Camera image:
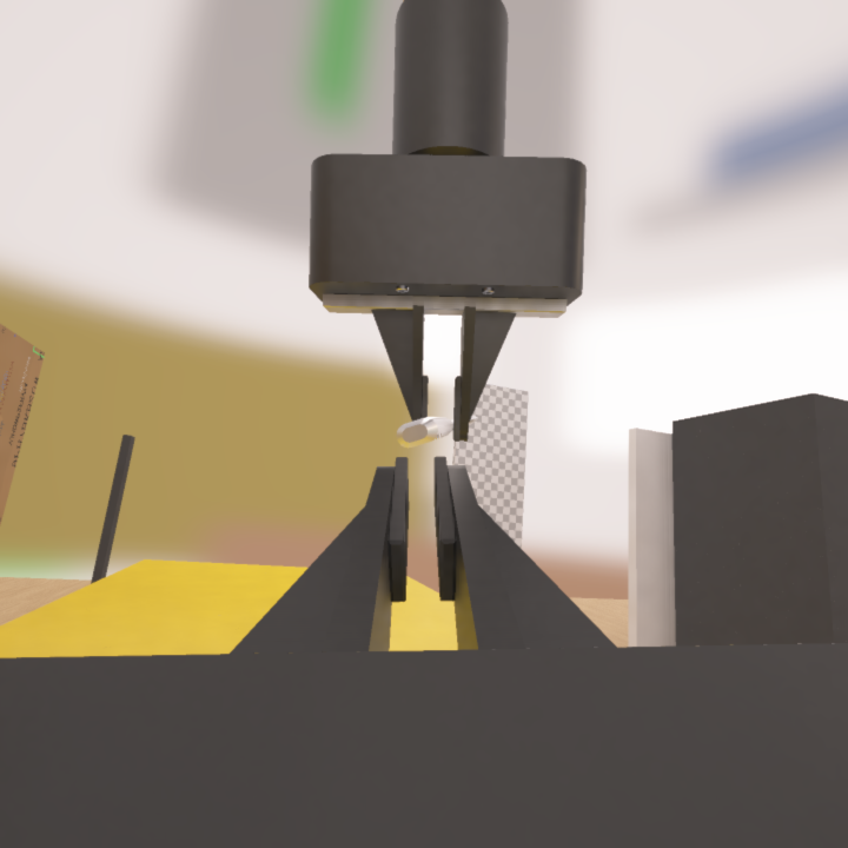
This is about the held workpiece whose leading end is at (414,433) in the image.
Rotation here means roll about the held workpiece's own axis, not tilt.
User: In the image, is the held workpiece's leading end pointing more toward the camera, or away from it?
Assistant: Toward
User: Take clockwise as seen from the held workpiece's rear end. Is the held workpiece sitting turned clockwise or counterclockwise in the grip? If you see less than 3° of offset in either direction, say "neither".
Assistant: Clockwise
